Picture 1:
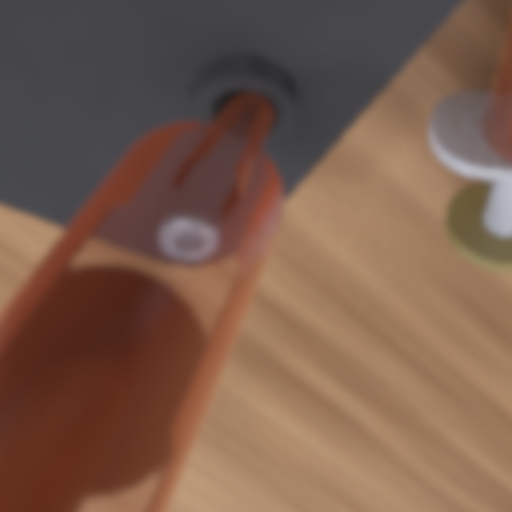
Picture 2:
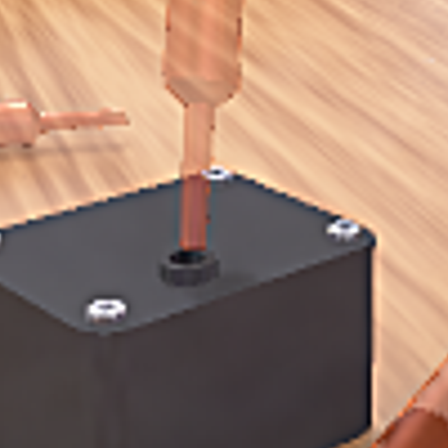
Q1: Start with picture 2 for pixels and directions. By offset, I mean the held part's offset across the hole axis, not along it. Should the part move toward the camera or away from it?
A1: toward

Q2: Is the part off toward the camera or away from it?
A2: away

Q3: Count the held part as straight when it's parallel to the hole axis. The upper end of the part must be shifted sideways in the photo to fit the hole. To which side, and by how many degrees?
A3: Left, 6°

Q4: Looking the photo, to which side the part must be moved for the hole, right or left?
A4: Left

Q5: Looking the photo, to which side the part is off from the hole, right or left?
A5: Right

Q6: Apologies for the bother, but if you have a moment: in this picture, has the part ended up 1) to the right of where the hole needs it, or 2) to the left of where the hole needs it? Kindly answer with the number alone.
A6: 1

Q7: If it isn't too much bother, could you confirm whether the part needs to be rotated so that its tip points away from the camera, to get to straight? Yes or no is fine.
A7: Yes

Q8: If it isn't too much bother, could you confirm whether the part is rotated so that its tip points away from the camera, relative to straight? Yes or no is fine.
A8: No

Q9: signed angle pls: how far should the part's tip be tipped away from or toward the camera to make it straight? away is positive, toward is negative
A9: +29°
